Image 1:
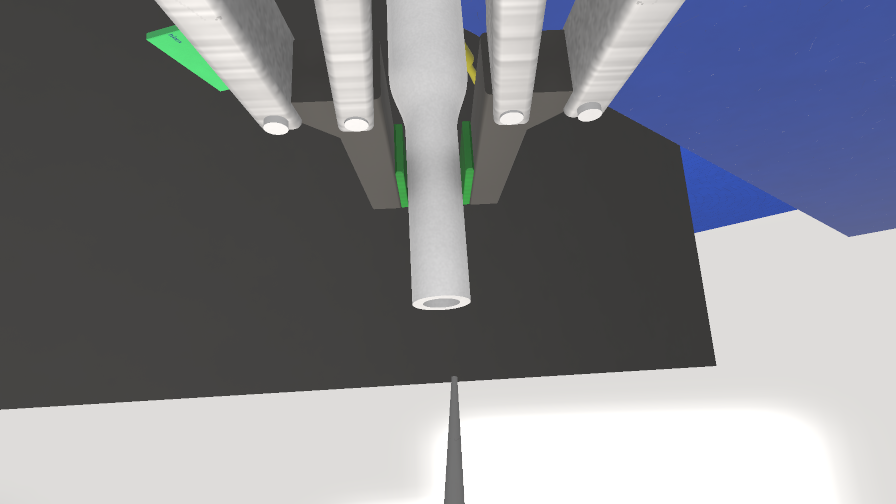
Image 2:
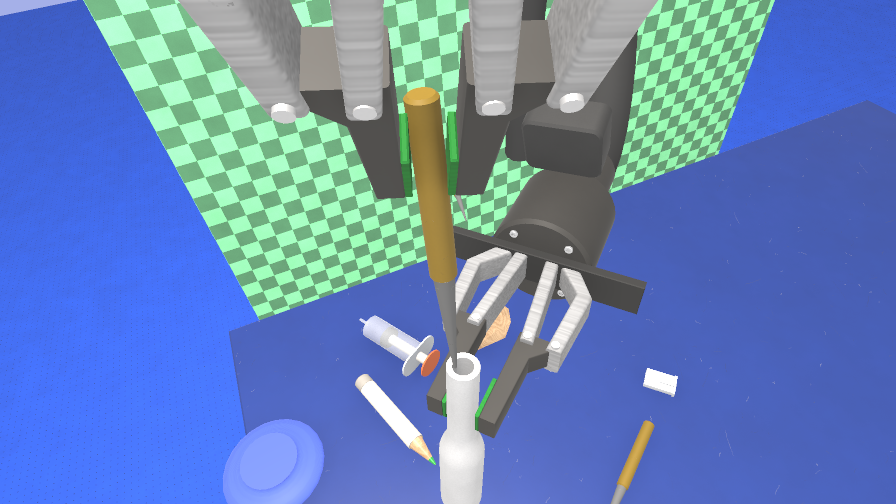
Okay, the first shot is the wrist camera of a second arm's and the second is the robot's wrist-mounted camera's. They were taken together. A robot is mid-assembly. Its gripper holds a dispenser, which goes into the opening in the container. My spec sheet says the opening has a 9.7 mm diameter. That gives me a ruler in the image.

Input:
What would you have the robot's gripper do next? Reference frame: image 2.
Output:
Swing the dispenser's back end 4° right, pivoting on its tip. Move the dispenser 3.3 mm right and 13.0 mm away from the camera. Then slide it straight in.
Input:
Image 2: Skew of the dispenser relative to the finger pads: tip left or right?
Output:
Right
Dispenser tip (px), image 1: (454, 376)
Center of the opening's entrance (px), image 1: (441, 303)
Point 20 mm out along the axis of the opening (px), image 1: (446, 382)
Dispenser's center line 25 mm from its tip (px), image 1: (454, 476)
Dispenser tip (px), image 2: (455, 366)
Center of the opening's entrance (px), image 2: (463, 366)
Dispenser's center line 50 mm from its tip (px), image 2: (443, 276)
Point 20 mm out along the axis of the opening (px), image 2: (463, 336)
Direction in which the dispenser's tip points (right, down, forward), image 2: [0.08, 0.75, 0.65]
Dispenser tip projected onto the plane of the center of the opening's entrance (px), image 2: (455, 391)
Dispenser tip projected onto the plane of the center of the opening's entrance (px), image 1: (450, 314)
